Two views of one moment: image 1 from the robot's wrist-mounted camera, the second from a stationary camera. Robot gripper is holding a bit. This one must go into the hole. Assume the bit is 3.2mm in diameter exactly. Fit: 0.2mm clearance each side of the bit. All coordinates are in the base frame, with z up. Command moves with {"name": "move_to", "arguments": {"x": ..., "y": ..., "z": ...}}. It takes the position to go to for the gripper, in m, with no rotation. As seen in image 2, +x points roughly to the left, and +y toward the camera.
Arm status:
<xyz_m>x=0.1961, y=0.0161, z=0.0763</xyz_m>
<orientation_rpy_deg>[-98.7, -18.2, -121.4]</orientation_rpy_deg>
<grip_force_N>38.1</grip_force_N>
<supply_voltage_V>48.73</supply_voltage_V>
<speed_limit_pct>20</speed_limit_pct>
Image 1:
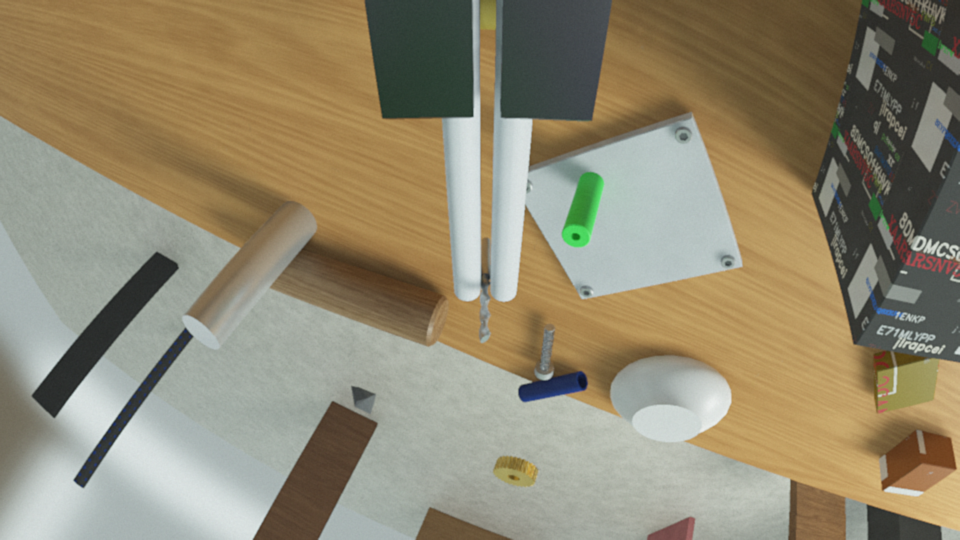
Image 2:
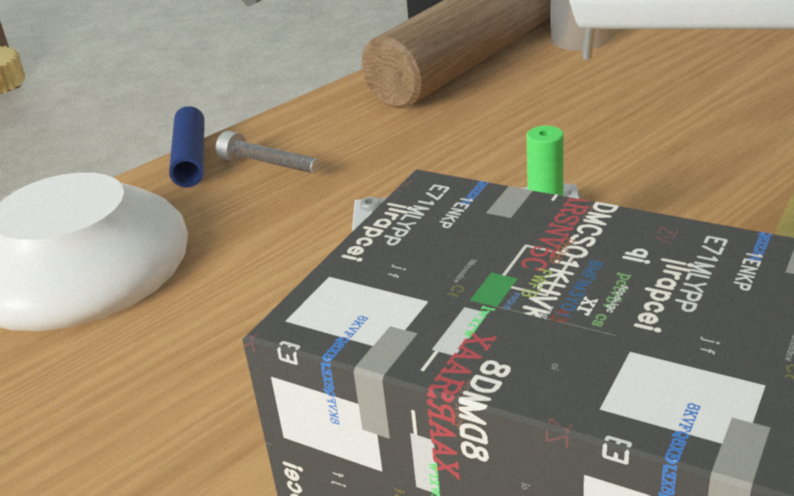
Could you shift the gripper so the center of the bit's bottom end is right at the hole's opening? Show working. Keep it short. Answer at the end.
Now at x=0.1961, y=0.0161, z=0.0763
Move by x=0.0148, y=0.0256, z=-0.0120
x: 0.1961 + 0.0148 = 0.2109
y: 0.0161 + 0.0256 = 0.0417
z: 0.0763 - 0.0120 = 0.0643
Answer: {"name": "move_to", "arguments": {"x": 0.2109, "y": 0.0417, "z": 0.0643}}
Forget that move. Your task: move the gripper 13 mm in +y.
{"name": "move_to", "arguments": {"x": 0.1961, "y": 0.0291, "z": 0.0763}}
